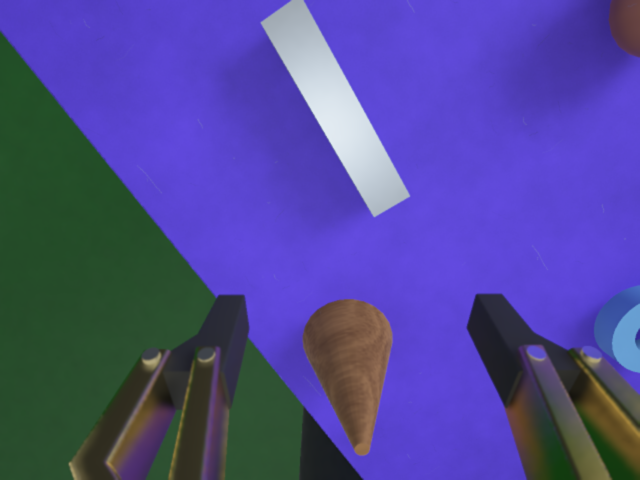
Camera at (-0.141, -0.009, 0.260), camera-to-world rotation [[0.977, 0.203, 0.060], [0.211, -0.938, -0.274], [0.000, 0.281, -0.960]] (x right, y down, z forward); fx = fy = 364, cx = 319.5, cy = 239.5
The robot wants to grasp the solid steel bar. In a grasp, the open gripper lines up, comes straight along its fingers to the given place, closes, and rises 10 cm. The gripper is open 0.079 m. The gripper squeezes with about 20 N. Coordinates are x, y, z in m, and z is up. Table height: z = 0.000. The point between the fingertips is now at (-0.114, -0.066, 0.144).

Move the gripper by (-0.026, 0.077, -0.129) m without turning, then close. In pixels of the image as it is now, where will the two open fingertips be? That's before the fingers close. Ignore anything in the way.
(264, 100) and (389, 100)

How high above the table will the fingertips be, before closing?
0.014 m

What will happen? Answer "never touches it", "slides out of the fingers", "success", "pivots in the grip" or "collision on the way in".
success

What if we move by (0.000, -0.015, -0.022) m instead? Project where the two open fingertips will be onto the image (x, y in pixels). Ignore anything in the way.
(251, 320) and (438, 320)

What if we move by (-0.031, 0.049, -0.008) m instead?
(183, 154) and (420, 153)
